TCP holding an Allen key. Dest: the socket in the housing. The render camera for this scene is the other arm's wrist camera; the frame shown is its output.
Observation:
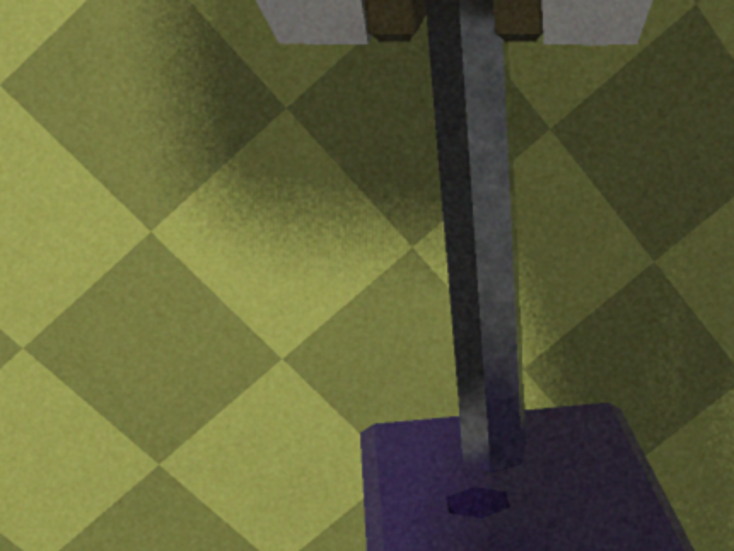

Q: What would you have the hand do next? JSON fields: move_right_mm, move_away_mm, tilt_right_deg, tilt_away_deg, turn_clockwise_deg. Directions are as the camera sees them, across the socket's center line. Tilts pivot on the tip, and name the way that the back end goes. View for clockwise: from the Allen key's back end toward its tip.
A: {"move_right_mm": -1.2, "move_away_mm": 0.8, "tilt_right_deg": 0, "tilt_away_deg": 10, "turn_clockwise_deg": -15}
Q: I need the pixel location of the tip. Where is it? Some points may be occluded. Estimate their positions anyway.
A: (495, 455)
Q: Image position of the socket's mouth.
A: (477, 502)
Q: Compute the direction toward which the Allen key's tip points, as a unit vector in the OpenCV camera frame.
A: [0.03, 0.78, 0.63]
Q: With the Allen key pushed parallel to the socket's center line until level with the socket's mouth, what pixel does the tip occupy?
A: (498, 506)
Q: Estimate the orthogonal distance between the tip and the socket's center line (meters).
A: 0.0015 m
